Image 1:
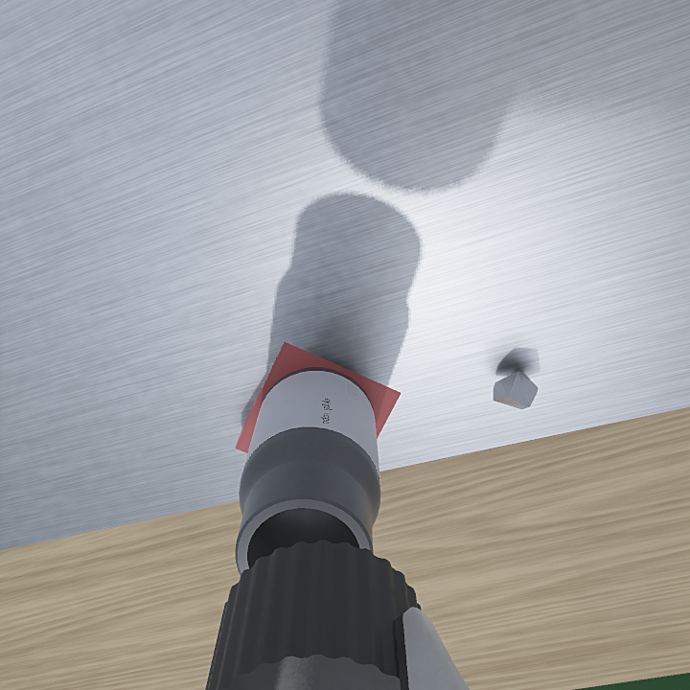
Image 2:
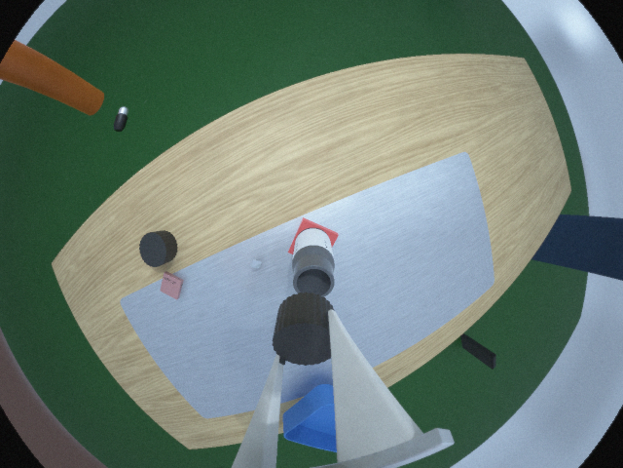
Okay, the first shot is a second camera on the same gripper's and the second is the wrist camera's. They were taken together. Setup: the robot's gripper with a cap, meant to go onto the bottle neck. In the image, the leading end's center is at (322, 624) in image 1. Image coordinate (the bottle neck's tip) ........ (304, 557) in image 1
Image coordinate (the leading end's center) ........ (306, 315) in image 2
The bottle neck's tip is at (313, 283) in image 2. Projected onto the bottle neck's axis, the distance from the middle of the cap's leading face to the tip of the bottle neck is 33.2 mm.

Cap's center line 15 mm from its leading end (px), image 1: (320, 678)
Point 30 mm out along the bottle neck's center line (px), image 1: (296, 638)
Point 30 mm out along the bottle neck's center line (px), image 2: (314, 305)
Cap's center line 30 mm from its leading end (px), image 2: (305, 344)
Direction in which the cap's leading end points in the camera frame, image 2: [0.00, -0.34, 0.94]
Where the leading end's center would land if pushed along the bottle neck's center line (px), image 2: (306, 289)
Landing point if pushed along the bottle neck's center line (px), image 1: (326, 536)
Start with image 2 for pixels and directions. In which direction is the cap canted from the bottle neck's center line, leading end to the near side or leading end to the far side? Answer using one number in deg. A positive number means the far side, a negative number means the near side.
1
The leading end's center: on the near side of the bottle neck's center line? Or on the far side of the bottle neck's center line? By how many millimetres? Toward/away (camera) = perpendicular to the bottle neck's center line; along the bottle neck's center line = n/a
Far side, 6.4 mm
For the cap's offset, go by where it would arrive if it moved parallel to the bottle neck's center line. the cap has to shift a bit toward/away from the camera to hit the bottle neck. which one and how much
toward, 6.4 mm
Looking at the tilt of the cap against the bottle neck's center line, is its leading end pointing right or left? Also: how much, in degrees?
0°
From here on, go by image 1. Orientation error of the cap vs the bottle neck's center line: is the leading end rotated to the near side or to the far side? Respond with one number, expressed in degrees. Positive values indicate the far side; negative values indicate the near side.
-1
